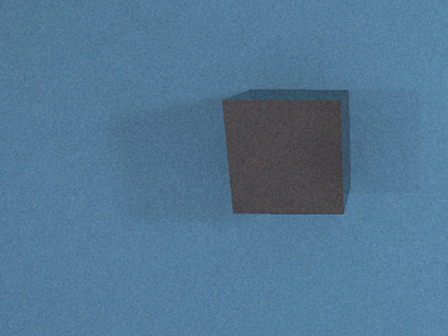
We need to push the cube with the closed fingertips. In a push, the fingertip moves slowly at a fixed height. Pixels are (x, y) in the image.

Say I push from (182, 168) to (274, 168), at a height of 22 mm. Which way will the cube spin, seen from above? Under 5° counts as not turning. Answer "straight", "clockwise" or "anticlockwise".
anticlockwise
